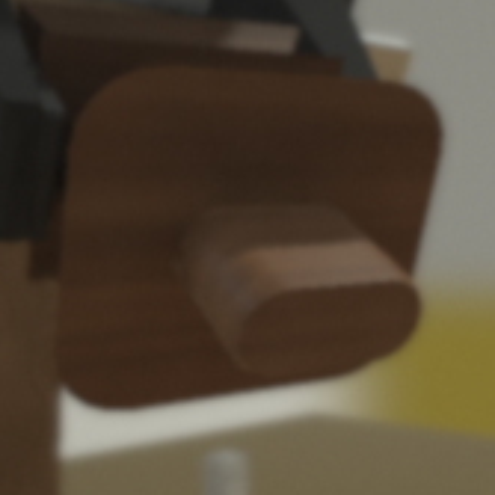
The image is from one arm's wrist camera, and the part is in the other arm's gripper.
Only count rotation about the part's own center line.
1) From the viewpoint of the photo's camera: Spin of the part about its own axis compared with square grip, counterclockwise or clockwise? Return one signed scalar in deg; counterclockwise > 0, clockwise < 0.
4
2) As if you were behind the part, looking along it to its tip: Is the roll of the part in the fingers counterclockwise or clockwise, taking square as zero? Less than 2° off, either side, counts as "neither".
clockwise
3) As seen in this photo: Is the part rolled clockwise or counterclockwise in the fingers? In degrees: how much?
4° counterclockwise
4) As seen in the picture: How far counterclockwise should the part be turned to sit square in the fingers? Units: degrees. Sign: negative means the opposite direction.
-4
